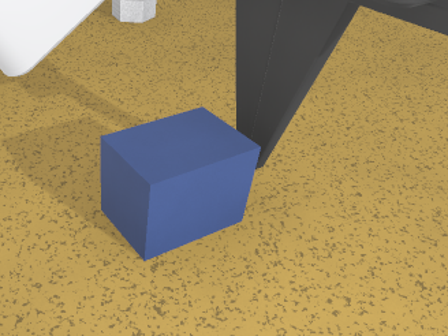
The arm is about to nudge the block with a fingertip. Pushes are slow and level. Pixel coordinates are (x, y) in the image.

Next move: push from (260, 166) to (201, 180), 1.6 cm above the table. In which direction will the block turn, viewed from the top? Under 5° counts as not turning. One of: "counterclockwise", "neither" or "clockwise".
neither
